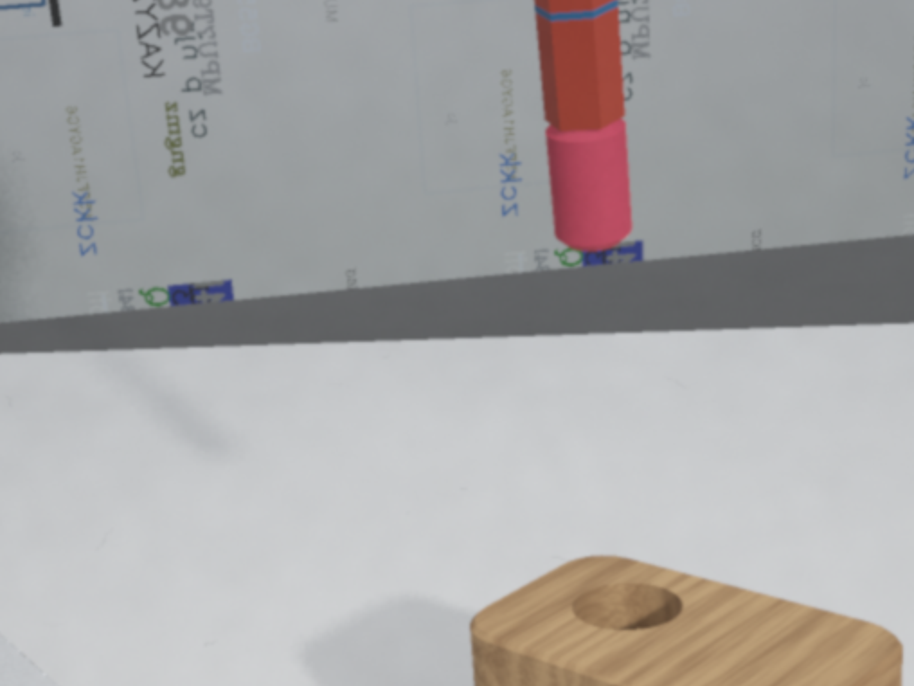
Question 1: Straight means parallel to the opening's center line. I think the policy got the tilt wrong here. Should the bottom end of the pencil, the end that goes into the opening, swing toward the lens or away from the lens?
toward
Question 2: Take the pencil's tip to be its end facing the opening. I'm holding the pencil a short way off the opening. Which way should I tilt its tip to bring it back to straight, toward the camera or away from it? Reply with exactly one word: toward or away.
toward
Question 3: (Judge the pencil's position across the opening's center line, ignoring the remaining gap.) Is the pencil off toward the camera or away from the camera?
toward the camera
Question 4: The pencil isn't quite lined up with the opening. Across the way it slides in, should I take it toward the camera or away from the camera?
away
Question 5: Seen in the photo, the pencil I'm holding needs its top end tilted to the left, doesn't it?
No
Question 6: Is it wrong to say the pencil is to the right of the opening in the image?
Yes
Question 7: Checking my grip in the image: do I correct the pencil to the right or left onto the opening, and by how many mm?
Right, 2.2 mm
